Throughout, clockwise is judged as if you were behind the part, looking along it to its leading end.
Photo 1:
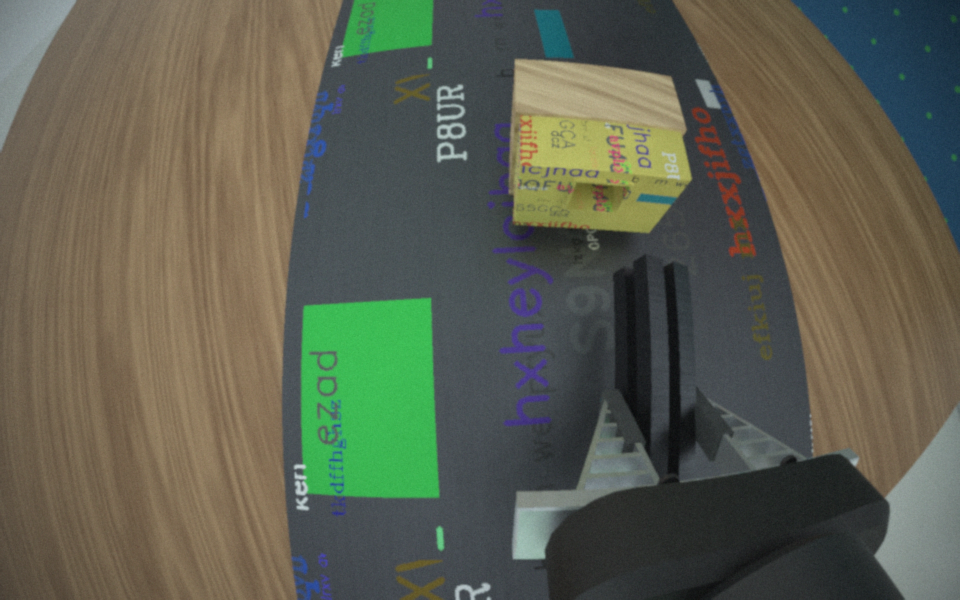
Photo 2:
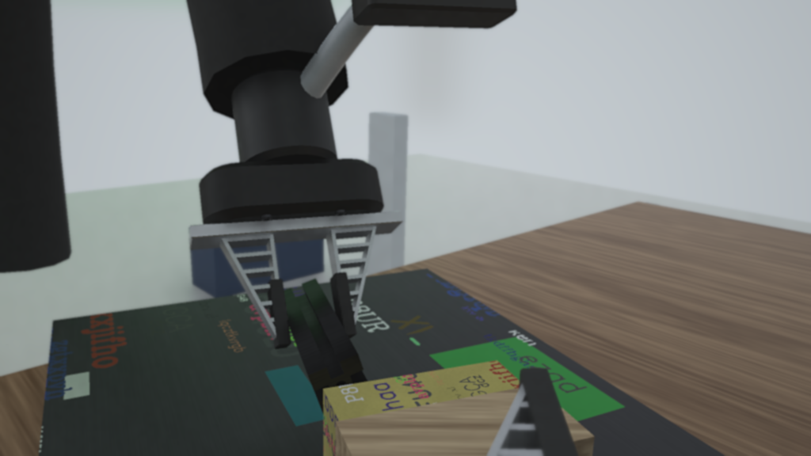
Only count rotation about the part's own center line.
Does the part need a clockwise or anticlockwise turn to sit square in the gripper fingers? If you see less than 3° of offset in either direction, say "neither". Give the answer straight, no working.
anticlockwise
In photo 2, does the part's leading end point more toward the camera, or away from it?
toward
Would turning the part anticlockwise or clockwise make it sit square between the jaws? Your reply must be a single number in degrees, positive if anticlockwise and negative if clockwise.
18
